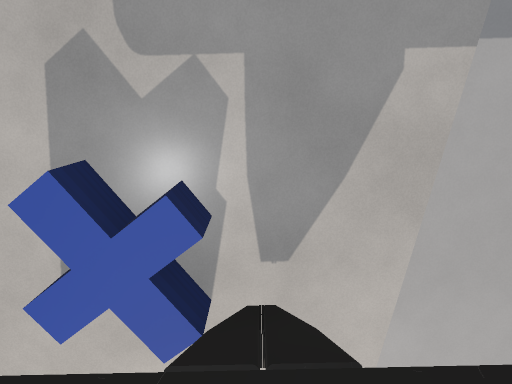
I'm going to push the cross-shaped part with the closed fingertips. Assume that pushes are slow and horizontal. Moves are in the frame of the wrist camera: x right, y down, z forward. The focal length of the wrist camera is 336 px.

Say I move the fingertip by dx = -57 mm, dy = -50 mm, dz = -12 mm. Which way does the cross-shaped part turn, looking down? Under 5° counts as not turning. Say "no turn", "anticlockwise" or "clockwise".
anticlockwise

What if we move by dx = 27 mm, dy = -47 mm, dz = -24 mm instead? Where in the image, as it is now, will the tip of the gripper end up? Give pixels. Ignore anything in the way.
[342, 211]

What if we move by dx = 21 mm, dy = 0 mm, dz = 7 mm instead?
[310, 316]

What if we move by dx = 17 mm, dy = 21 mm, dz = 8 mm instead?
[299, 363]

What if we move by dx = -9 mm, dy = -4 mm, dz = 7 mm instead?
[240, 307]

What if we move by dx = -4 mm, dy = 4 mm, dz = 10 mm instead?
[251, 322]
